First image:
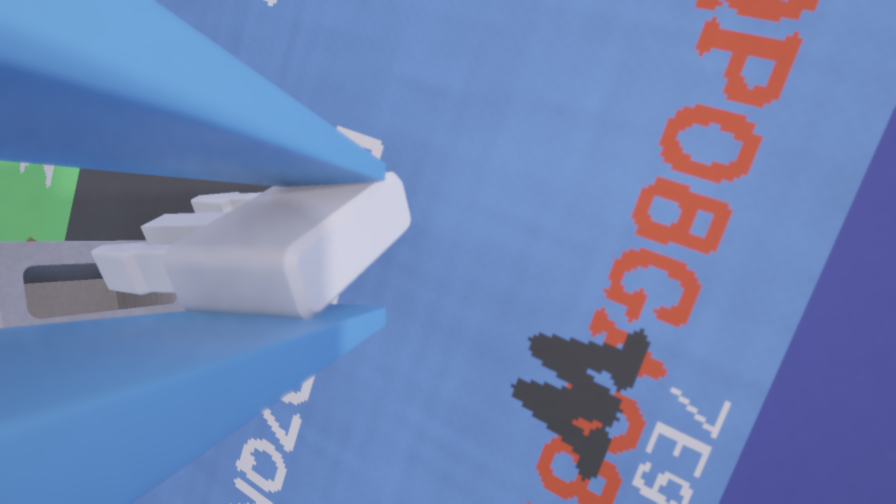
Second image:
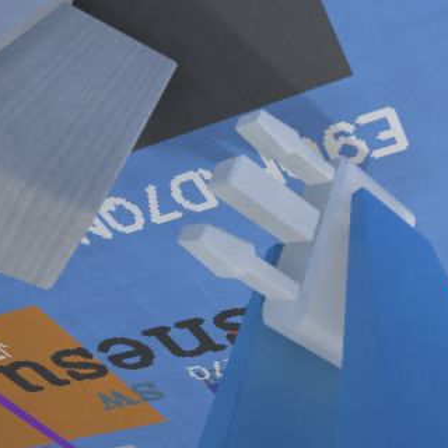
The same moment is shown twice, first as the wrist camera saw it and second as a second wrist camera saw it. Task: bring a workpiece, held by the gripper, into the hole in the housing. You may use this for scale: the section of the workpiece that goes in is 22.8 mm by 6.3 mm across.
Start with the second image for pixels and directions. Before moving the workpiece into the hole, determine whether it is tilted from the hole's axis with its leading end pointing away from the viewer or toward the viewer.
toward
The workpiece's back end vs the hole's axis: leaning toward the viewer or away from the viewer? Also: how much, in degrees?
away, 10°
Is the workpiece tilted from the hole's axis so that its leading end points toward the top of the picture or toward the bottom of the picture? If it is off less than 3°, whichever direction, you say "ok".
up
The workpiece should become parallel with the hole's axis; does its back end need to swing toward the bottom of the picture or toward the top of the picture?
up
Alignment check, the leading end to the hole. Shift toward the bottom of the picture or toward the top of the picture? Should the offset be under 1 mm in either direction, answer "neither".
down
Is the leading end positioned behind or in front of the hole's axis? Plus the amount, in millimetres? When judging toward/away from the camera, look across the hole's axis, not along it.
in front, 2.9 mm
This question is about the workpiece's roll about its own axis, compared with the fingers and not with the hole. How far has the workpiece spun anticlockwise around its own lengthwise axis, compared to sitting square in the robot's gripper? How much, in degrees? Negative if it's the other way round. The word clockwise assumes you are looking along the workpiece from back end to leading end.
+26
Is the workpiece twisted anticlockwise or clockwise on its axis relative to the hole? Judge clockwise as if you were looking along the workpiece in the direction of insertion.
anticlockwise
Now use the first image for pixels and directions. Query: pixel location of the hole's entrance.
(108, 286)
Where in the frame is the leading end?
(158, 239)
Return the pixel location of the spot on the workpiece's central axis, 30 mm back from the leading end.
(318, 238)
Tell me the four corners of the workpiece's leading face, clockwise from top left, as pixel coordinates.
(90, 251), (200, 194), (213, 229), (109, 291)
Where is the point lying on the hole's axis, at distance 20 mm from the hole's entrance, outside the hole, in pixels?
(194, 260)
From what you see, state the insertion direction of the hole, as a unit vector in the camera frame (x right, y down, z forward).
[-0.87, 0.22, 0.44]
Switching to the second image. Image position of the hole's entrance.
(125, 157)
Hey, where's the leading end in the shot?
(222, 170)
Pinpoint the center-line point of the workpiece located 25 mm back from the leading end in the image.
(339, 254)
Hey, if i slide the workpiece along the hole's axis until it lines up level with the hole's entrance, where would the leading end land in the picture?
(141, 130)
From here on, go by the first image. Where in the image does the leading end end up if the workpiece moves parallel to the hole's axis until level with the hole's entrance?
(108, 256)
